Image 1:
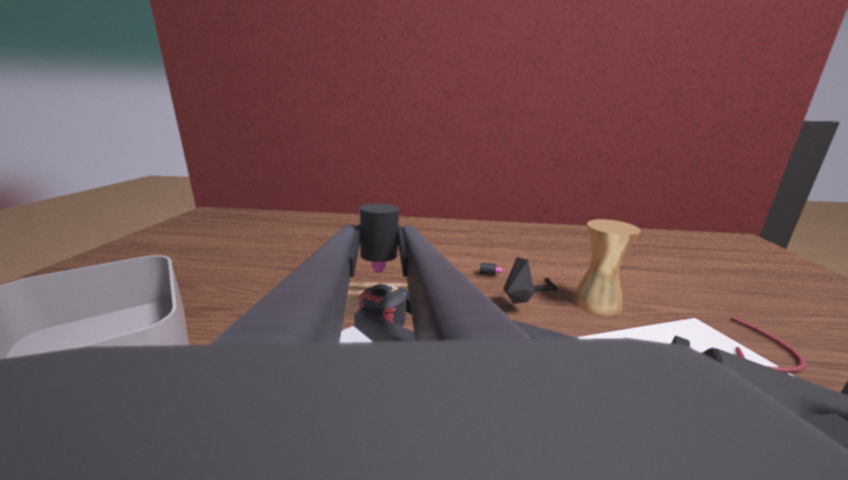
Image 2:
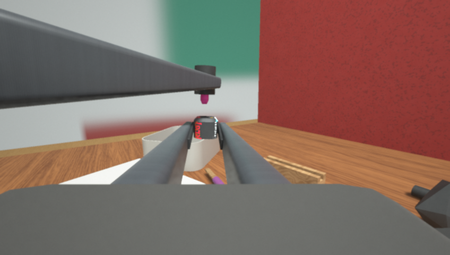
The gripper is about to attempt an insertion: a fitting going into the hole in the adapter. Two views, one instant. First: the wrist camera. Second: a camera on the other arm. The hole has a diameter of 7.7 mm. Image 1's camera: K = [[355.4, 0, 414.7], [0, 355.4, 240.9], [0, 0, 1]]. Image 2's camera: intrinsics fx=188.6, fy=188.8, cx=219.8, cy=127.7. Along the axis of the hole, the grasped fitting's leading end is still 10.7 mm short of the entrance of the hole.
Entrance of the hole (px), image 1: [379, 292]
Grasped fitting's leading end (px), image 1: [378, 271]
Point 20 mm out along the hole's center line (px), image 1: [379, 252]
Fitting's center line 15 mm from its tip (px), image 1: [379, 240]
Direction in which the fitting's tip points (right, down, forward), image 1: [-0.05, 0.95, 0.32]
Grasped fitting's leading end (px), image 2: [204, 104]
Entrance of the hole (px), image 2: [204, 117]
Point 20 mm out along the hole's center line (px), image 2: [205, 92]
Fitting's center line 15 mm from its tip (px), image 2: [204, 85]
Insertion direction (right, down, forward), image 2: [-0.04, 0.98, 0.21]
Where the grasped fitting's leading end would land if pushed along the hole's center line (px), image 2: [204, 117]
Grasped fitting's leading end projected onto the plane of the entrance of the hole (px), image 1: [378, 292]
